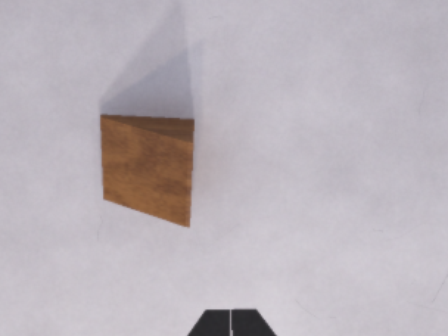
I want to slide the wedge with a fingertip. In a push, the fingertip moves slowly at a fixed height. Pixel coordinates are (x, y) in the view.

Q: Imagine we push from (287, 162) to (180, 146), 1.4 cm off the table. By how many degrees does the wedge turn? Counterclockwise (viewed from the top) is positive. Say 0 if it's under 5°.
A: 21
